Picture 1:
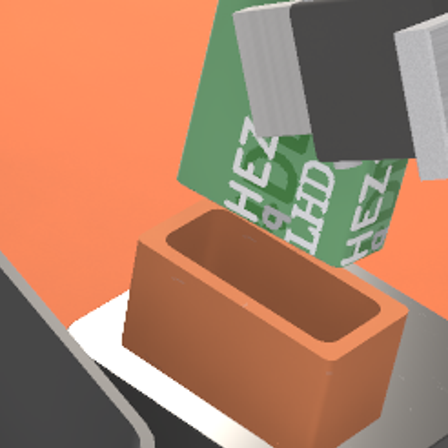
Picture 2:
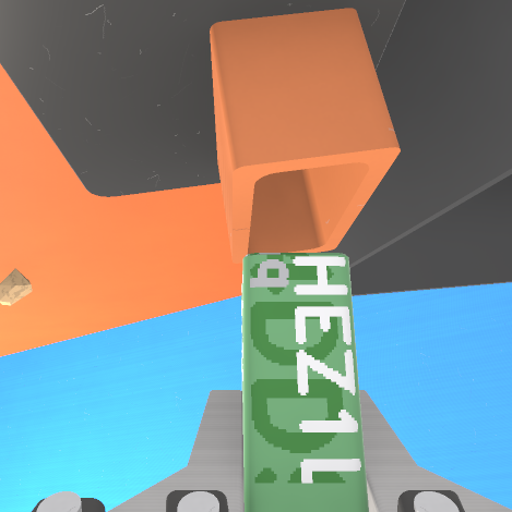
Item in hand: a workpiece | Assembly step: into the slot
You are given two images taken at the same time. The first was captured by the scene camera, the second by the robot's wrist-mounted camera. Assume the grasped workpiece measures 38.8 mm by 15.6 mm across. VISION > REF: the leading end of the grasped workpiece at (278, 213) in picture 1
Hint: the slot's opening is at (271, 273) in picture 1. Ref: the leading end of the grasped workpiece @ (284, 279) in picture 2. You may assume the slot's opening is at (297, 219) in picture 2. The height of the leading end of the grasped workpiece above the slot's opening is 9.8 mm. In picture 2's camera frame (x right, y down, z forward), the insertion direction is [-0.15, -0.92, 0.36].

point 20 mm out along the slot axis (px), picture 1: (290, 186)
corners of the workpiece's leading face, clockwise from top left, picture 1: (174, 180), (222, 161), (384, 247), (337, 269)
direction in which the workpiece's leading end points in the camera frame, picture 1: [-0.14, 0.82, 0.55]
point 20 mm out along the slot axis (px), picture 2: (320, 329)
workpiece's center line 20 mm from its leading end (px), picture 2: (288, 396)
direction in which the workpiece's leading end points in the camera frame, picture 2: [0.00, -0.95, 0.33]
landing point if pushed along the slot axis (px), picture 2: (275, 229)
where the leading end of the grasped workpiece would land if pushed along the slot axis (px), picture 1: (269, 256)

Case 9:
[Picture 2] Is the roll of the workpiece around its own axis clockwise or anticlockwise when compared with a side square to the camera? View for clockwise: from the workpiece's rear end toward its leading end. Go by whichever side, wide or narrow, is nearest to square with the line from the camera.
clockwise

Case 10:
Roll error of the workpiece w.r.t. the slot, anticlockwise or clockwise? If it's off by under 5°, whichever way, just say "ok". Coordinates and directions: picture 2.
ok

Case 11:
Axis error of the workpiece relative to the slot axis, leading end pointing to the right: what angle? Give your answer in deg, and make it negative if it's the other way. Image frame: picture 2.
9

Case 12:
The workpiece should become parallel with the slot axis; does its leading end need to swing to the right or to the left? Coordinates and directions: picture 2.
left

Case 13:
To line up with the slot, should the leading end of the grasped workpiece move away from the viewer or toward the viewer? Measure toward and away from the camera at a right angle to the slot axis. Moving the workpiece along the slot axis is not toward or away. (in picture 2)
toward

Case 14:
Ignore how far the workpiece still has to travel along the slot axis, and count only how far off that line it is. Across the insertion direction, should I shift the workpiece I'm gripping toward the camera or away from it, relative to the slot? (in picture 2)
I should shift it toward the camera.

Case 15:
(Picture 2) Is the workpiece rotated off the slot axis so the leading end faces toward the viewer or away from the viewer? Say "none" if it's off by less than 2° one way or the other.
none

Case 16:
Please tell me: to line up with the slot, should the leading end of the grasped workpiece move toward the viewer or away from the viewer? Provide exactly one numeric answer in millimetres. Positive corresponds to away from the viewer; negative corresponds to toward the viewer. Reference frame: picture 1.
-5.2
